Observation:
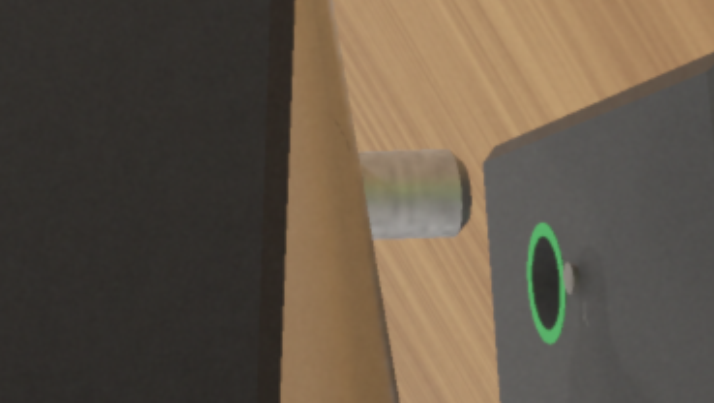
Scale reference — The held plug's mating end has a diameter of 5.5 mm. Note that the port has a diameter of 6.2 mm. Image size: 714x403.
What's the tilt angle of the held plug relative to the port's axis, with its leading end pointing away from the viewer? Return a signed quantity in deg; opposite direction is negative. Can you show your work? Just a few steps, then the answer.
If it were straight, the held plug would be seen about 75° from end-on
It's seen about 76° from end-on
Its rear end leans 76 - 75 = 1° away from the viewer, so its leading end points toward the viewer
Answer: -1

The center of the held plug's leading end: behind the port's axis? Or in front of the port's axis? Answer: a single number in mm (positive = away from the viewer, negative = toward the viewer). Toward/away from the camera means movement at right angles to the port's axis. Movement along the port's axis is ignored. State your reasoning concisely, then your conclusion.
Leading end at (463, 192), port at (546, 282)
Gap along the axis ≈ 7.7 mm
Pushed straight in, it lands at (584, 192)
Its miss has a component of 43.9 px toward the viewer
Scale that way ≈ 4.94 px/mm
Offset = 43.9 / 4.94 = 8.9 mm
Answer: -8.9

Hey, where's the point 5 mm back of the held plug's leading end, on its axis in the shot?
(384, 195)

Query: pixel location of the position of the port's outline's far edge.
(532, 281)

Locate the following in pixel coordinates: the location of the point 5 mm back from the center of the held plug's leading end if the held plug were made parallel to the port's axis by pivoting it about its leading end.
(384, 192)
